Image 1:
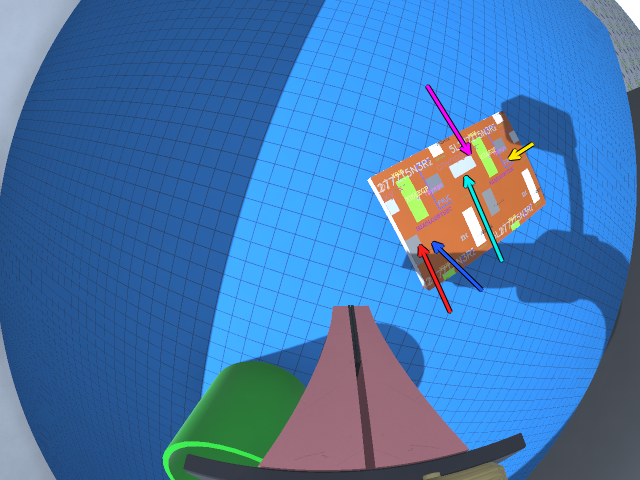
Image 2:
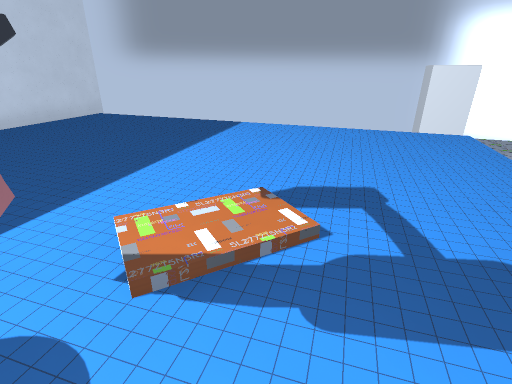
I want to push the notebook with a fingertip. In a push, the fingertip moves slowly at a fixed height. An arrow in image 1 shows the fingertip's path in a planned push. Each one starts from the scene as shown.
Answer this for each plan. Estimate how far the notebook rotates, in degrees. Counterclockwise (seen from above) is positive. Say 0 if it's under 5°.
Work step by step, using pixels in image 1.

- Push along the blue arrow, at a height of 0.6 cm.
Center of mass: [472, 191]
Path: [481, 289] to [433, 243]
Looking along the push, its line passes 4.8 cm left of the center of mass.
Pushing on the left turns it clockwise.
Answer: -22

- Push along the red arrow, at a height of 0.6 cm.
Center of mass: [472, 191]
Path: [449, 311] to [420, 246]
Looking along the push, its line passes 5.5 cm left of the center of mass.
Pushing on the left turns it clockwise.
Answer: -19
